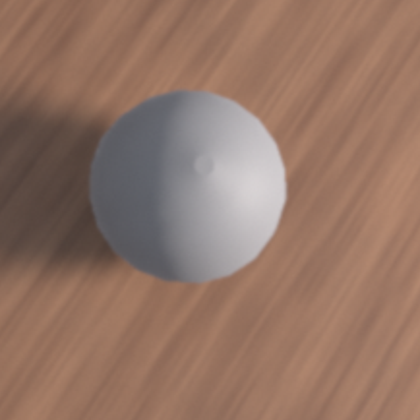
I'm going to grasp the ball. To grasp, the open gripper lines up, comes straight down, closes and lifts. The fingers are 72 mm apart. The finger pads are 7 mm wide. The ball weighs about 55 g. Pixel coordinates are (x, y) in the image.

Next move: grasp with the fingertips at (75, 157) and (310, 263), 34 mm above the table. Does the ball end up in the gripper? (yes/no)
yes
